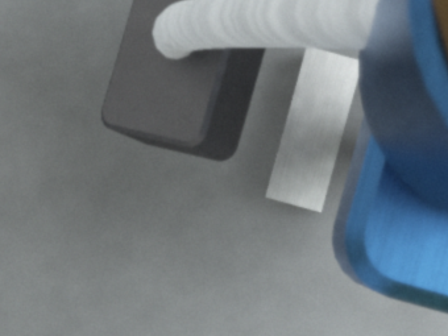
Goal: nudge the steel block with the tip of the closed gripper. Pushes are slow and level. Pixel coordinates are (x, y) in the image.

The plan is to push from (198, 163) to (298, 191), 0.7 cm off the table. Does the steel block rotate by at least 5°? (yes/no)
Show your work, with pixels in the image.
In the image, it goes mostly right.
The center of mass is at (312, 131).
The push's line passes below the center of mass.
Pushing right, below the center of mass, turns it counterclockwise.
Answer: yes
